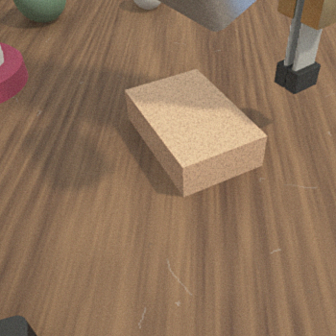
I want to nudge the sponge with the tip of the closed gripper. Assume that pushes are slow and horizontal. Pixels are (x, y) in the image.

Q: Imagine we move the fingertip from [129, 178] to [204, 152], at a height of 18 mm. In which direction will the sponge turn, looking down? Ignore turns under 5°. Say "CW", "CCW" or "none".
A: CCW

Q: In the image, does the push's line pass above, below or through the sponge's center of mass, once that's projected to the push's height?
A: Below it

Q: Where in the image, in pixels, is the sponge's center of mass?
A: [190, 126]

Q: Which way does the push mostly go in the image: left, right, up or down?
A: right
